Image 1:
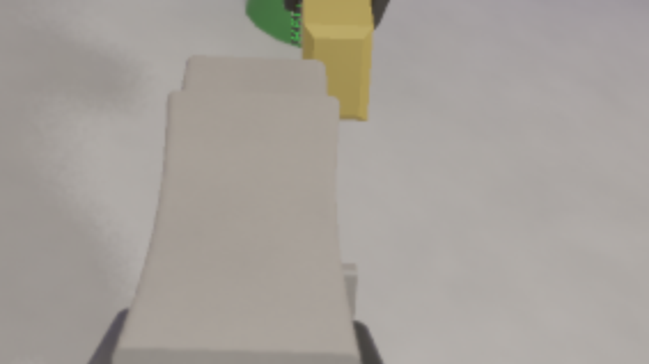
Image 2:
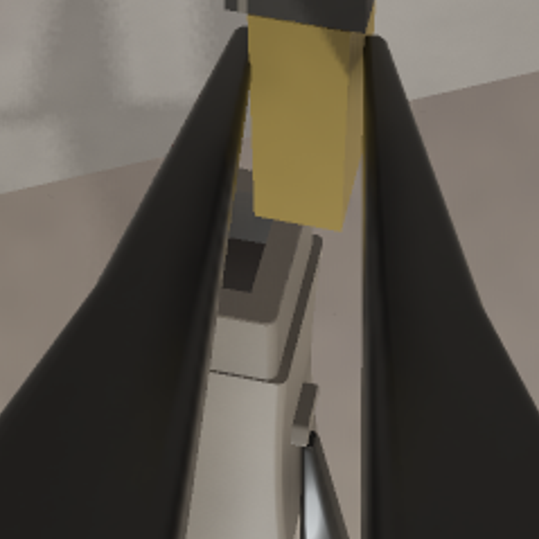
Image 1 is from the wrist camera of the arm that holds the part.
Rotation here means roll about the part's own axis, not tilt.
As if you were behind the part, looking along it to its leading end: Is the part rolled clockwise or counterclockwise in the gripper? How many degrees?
Counterclockwise, 2 degrees

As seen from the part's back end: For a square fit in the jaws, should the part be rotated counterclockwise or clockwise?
Clockwise

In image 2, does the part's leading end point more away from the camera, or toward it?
Toward
